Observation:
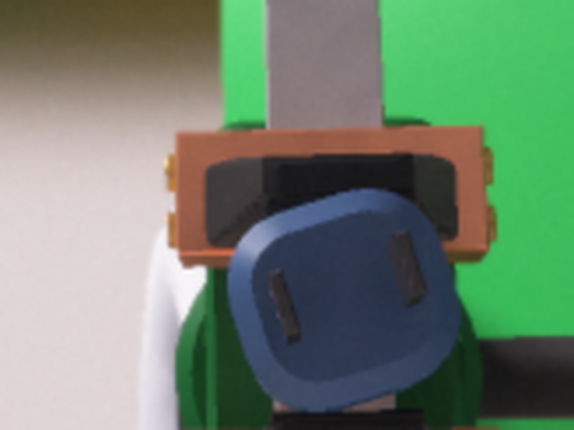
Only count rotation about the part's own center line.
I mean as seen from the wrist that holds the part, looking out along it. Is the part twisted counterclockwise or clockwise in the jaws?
clockwise
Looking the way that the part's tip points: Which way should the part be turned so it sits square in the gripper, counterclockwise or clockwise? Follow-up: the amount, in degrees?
counterclockwise, 16.3°
